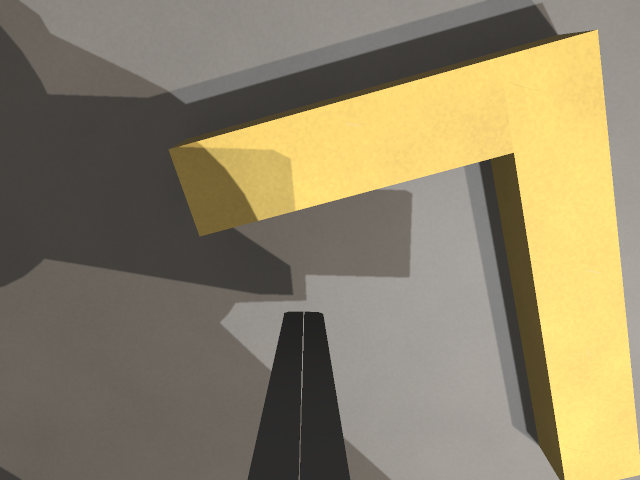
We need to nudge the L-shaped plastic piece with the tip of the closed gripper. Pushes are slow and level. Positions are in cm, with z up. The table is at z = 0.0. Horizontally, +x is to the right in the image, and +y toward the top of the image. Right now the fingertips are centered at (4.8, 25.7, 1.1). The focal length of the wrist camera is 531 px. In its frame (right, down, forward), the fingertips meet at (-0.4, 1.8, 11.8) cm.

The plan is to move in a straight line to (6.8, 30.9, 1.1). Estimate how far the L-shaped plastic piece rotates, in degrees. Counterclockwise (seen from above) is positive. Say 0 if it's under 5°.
-23

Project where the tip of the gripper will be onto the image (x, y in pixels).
(403, 76)

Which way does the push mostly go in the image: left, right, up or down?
up

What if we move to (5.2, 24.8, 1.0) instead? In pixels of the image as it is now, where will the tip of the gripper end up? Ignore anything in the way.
(319, 355)

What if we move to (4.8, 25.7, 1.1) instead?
(303, 321)

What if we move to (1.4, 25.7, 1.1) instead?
(145, 322)
